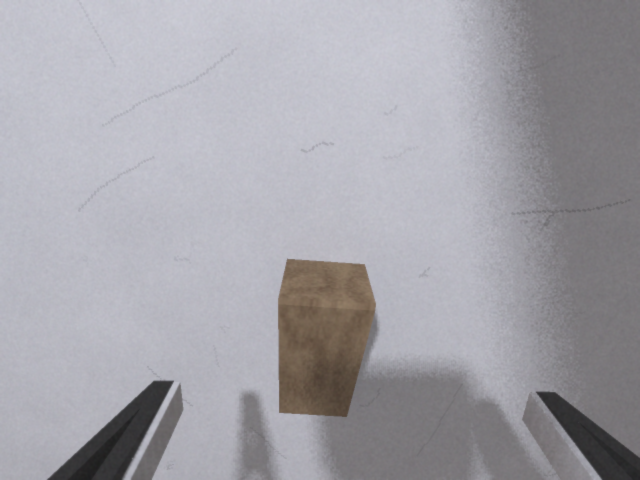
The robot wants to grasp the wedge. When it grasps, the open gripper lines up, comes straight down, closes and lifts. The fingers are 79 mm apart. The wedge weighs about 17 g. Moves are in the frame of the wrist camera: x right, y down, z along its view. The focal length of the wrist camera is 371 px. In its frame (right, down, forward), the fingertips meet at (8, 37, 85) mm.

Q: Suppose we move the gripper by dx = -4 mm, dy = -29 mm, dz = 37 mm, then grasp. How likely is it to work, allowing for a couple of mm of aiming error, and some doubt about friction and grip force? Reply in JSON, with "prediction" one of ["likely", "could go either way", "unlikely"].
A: {"prediction": "could go either way"}

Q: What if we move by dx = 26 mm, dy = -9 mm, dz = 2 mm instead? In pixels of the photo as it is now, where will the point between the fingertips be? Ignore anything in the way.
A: (463, 357)
